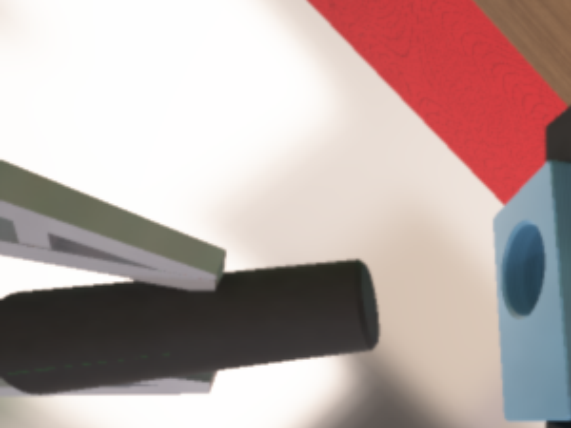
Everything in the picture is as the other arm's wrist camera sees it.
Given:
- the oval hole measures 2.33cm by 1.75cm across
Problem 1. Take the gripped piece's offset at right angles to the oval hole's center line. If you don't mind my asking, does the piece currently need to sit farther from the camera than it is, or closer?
closer

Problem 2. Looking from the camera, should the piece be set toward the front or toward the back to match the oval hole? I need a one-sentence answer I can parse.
It should be set toward the front.

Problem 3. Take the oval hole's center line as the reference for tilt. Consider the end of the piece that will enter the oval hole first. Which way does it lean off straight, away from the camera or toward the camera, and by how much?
Toward the camera, 12°

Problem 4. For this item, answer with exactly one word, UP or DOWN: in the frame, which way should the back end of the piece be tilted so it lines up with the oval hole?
UP

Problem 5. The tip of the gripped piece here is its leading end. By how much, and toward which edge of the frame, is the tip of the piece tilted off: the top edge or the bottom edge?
7° toward the top edge

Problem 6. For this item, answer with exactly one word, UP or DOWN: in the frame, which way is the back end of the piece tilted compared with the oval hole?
DOWN

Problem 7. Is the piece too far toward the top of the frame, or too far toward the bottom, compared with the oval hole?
Too far toward the bottom
